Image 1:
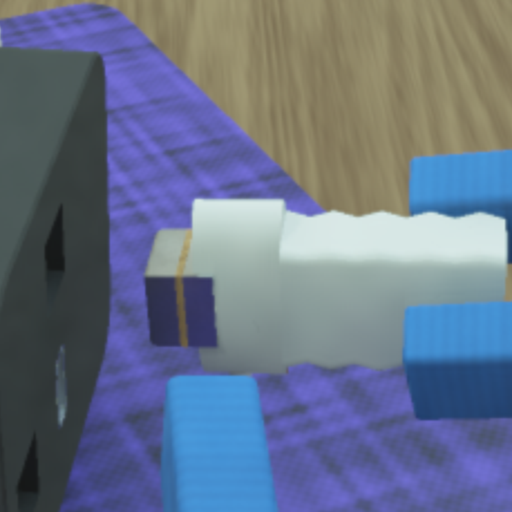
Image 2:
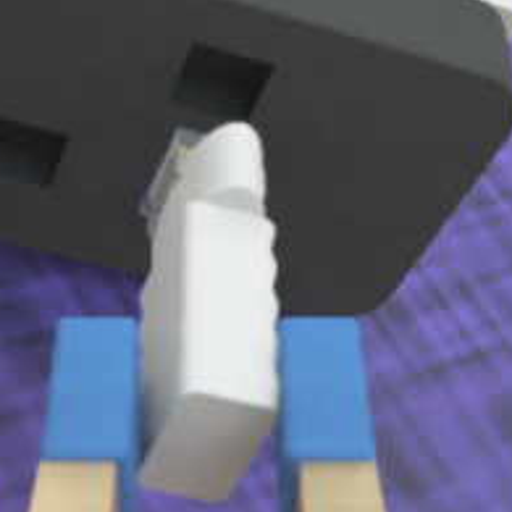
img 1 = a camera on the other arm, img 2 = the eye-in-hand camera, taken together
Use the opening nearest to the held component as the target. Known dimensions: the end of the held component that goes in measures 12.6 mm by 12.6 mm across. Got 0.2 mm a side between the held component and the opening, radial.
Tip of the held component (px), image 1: [153, 287]
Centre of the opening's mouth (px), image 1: [55, 259]
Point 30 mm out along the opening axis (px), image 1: [253, 275]
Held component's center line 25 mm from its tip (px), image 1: [322, 290]
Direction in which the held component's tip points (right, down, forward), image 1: [-0.97, -0.03, 0.24]
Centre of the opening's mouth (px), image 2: [220, 84]
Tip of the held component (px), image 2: [205, 168]
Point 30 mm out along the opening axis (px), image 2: [217, 234]
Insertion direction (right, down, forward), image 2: [0.02, -0.77, 0.64]
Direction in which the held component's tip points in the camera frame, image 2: [0.00, -0.72, 0.70]
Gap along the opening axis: 15.2 mm
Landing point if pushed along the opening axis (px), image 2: [207, 96]
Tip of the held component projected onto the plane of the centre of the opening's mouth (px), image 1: [54, 279]
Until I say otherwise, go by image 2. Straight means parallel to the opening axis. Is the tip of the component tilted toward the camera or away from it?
away
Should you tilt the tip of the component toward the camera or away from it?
toward
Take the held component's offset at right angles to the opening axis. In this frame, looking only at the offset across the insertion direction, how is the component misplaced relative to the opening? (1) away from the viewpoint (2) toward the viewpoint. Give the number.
1
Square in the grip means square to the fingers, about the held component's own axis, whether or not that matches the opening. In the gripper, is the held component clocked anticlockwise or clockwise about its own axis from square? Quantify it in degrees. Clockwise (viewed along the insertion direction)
Clockwise, 20°
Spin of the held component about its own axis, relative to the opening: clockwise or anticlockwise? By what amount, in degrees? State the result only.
0°
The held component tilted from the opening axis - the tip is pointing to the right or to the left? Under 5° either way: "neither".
neither
